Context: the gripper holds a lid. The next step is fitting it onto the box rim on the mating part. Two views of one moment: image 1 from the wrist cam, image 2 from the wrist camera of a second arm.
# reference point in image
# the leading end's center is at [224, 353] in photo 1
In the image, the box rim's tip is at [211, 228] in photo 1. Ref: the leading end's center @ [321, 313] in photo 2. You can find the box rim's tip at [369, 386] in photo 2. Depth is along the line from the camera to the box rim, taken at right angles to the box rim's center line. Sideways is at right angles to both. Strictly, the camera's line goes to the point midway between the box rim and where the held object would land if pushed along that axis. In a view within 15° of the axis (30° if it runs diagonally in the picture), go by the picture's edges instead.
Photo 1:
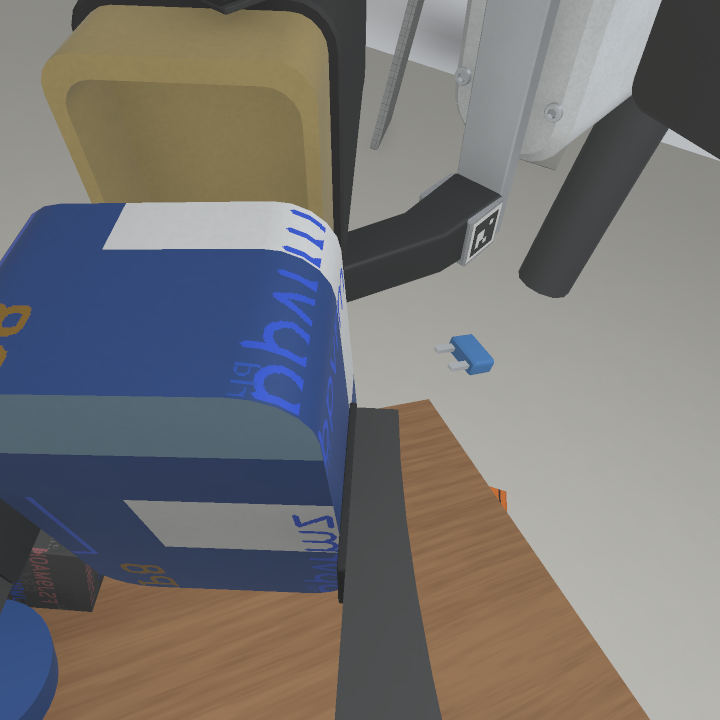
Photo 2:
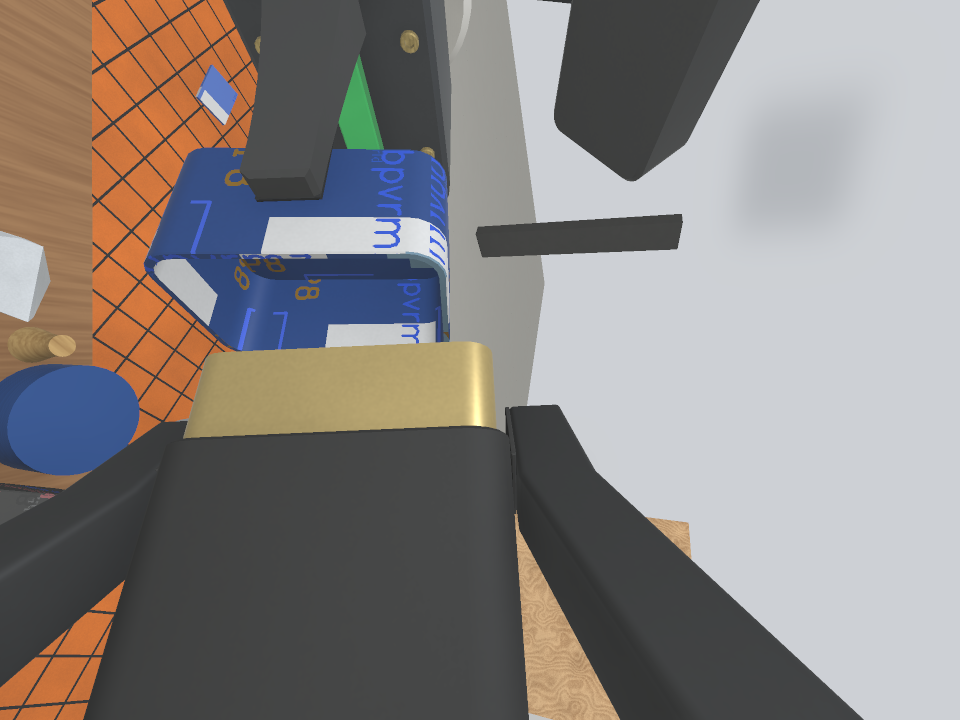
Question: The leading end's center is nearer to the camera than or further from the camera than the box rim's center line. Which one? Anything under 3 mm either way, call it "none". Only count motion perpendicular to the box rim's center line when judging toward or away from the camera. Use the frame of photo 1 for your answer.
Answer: Further
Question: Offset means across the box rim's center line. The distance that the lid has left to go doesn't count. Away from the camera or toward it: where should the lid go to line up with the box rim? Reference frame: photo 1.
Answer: Toward it
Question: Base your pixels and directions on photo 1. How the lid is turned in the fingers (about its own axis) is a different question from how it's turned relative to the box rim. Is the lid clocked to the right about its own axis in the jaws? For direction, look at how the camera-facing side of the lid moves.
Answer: No
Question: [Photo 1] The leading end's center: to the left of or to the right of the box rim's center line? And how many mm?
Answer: Right, 7 mm
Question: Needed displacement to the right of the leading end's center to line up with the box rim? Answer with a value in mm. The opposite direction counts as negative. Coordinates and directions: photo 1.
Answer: -7
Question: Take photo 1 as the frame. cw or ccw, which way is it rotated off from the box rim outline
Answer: ccw
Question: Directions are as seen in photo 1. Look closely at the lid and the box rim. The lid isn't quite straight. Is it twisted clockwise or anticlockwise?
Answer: anticlockwise
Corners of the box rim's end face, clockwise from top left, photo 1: [25, 51], [315, 63], [328, 339], [146, 330]
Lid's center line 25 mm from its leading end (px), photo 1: [185, 500]
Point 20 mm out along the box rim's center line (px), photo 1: [180, 319]
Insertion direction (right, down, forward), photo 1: [0.05, -0.78, 0.62]
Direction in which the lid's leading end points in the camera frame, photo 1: [0.05, -0.78, 0.62]
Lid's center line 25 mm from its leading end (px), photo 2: [334, 229]
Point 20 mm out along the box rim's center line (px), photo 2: [375, 308]
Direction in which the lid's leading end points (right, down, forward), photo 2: [0.04, 0.90, -0.44]
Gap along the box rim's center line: 17 mm
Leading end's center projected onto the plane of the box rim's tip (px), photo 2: [310, 382]
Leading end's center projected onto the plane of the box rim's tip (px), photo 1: [243, 279]
